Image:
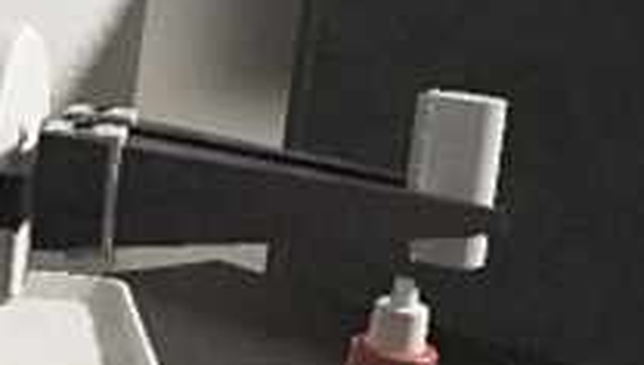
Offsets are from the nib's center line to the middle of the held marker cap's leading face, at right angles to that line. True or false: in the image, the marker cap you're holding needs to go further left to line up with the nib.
True
